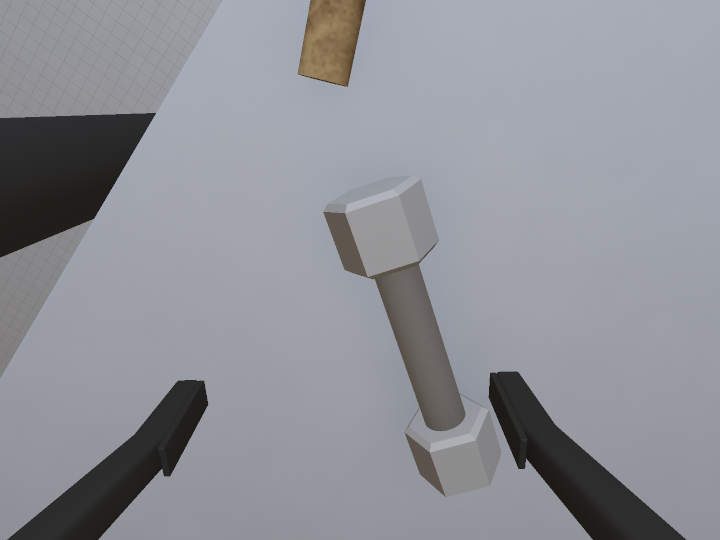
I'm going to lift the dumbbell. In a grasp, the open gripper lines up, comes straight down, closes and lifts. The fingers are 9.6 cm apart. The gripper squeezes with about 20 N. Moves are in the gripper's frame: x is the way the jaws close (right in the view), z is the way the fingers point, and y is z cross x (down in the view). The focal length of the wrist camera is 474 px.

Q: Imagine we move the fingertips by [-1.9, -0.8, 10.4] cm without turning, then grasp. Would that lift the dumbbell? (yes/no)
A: no

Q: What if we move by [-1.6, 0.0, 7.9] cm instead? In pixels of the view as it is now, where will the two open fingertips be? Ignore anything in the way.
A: [225, 302] and [417, 296]

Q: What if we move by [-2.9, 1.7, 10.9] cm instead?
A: [221, 310] and [389, 305]
